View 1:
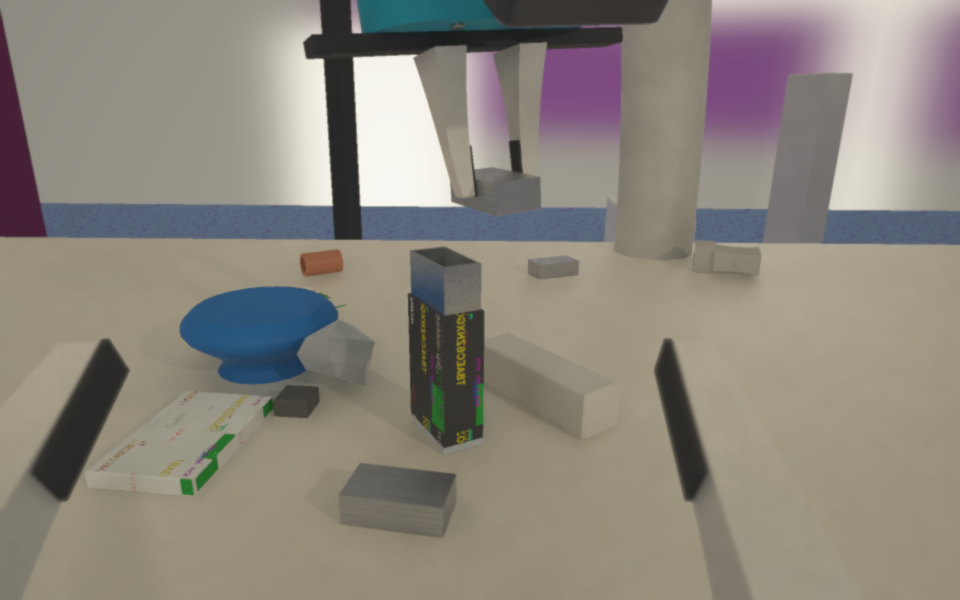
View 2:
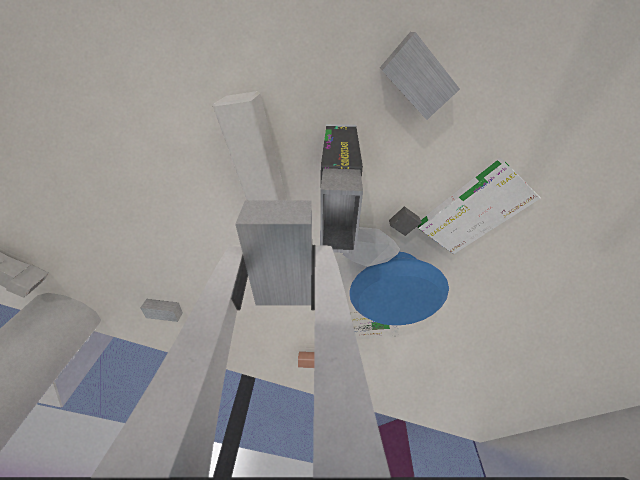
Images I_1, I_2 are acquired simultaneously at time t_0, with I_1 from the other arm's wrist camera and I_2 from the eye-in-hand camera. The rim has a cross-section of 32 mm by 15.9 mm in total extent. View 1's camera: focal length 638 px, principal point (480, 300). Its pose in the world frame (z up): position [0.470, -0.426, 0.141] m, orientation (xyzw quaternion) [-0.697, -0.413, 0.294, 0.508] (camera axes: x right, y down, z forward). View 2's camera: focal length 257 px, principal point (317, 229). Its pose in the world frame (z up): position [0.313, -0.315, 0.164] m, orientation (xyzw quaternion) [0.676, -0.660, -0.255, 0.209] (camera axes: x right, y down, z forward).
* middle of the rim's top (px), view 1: (444, 256)
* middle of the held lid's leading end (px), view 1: (494, 205)
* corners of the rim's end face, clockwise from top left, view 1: (409, 250), (444, 246), (481, 263), (444, 268)
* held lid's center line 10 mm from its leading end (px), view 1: (493, 180)
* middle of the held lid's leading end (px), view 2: (283, 244)
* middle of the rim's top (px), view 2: (339, 224)
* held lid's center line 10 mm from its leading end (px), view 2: (280, 265)
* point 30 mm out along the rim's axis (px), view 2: (339, 280)
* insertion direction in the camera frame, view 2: [0.07, -0.62, 0.78]
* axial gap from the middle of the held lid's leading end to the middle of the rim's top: 19.7 mm
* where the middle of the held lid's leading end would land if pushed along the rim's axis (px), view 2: (291, 212)
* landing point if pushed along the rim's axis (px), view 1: (493, 254)

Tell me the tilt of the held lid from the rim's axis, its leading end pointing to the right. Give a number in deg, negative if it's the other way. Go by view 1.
4

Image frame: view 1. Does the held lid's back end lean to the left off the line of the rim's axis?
yes

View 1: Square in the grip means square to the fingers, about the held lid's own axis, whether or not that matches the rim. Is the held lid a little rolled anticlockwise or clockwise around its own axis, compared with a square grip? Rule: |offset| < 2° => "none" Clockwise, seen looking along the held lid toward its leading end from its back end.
none

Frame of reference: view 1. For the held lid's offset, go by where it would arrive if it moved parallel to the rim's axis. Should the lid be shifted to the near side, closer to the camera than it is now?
Yes

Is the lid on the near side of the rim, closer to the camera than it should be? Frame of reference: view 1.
No

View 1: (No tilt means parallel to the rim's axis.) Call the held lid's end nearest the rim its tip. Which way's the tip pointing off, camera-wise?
Away from the camera.

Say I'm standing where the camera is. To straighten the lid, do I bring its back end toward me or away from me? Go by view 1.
Away
